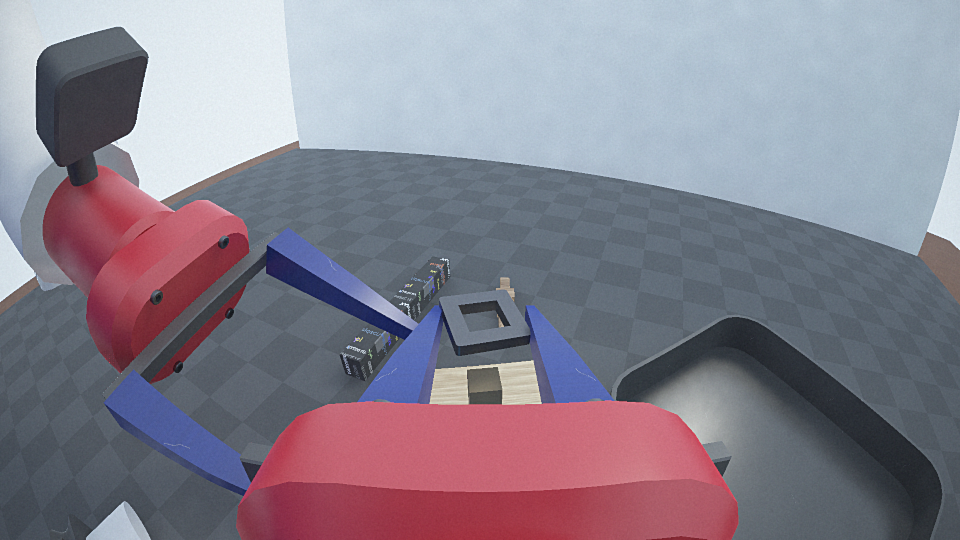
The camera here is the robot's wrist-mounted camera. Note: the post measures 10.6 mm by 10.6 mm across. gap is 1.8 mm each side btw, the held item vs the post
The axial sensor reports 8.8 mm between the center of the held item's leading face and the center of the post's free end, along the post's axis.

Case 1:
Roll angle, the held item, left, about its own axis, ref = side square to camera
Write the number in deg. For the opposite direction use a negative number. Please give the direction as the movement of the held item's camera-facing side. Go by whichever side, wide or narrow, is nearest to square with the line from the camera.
-21.9
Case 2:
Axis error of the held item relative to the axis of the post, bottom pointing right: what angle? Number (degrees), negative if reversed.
-5.4
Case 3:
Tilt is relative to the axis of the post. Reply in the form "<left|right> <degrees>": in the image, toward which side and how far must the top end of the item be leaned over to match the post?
left 5.4
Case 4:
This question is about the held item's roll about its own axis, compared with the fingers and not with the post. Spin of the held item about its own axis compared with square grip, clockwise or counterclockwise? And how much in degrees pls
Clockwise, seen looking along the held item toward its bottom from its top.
17.6° counterclockwise
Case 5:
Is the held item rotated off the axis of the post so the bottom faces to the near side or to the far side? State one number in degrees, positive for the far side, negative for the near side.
1.6
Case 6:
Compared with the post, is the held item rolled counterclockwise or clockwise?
Counterclockwise
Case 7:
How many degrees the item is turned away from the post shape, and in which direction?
11.2° counterclockwise
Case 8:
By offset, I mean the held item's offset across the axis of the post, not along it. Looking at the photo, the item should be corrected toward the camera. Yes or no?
Yes
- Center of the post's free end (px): [484, 379]
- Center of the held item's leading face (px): [482, 325]
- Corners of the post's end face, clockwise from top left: [466, 369], [497, 366], [502, 389], [469, 392]
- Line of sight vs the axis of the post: 43.0°
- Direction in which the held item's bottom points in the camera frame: [-0.08, 0.83, 0.56]
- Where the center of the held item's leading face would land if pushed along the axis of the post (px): [482, 344]
